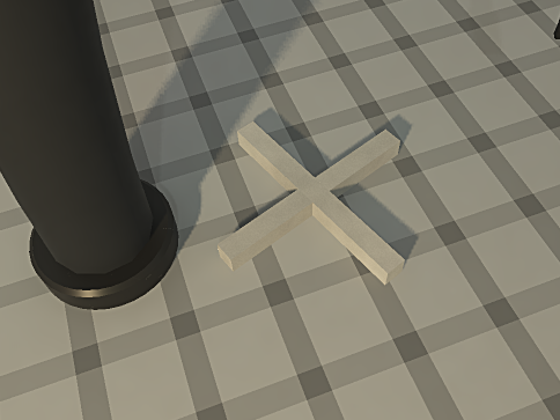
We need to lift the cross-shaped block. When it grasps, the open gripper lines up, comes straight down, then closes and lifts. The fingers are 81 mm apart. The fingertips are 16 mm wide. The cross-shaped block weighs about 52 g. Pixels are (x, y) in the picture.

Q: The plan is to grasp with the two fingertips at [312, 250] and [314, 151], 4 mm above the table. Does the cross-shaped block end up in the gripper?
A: Yes.
